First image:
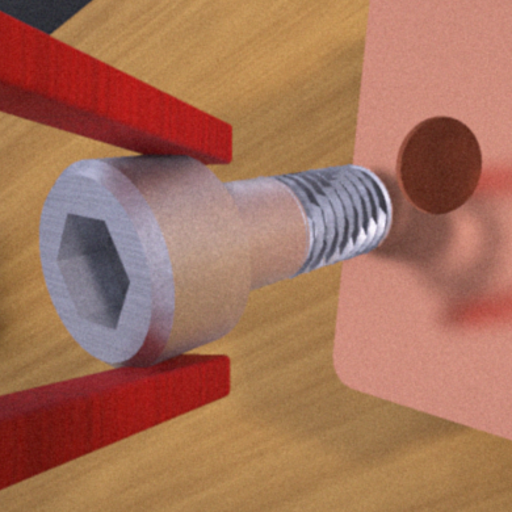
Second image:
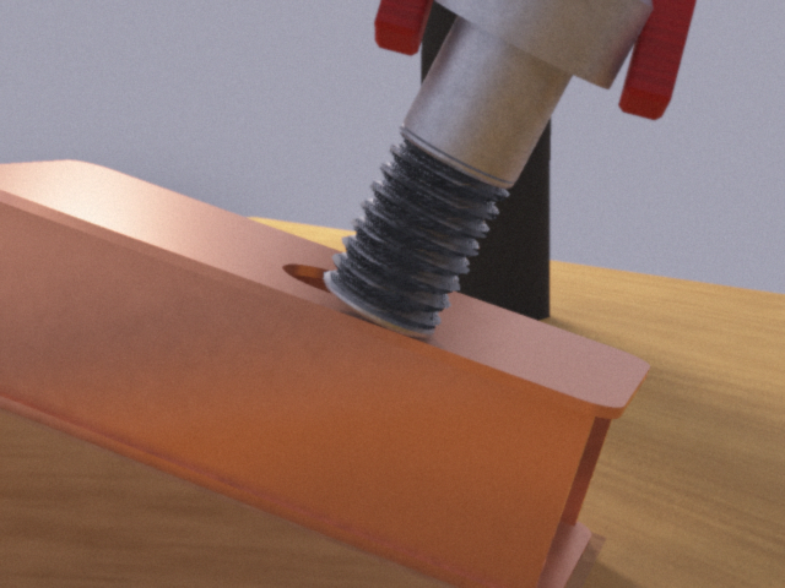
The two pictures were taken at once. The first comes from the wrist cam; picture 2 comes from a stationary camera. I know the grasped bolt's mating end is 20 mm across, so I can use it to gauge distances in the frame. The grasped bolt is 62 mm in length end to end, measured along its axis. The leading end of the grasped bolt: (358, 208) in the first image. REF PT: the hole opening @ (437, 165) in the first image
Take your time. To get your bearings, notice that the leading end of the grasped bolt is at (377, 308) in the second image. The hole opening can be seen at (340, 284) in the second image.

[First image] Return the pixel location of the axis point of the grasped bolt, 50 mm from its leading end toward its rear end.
(162, 254)

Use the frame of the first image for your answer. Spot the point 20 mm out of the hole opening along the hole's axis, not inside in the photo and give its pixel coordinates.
(383, 155)

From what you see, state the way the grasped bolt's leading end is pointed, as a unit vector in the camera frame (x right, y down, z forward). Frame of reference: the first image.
[0.54, -0.19, 0.82]

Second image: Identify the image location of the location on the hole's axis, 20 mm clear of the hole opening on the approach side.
(375, 170)

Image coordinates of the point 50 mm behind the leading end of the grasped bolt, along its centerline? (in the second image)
(529, 18)

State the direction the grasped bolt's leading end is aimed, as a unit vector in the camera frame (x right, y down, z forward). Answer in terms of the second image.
[-0.45, 0.86, 0.22]

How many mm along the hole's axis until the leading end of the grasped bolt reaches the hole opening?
1.8 mm

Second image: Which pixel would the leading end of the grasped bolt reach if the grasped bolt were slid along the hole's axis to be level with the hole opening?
(373, 318)

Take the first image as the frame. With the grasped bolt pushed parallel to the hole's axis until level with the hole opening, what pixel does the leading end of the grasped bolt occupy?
(362, 209)

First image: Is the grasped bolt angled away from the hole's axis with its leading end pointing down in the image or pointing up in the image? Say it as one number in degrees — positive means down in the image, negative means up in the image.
-10

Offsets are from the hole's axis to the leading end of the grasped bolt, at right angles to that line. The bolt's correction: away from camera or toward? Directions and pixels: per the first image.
Toward the camera.

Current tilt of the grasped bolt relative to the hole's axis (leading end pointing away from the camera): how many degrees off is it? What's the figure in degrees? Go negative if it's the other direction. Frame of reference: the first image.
0

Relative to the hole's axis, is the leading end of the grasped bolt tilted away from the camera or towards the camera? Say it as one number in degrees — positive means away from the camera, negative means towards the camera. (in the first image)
0

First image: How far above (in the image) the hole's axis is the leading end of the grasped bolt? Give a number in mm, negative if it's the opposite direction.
-11.1

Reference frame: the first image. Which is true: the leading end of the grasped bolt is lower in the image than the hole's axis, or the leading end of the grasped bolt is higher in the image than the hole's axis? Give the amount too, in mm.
lower, 11.1 mm
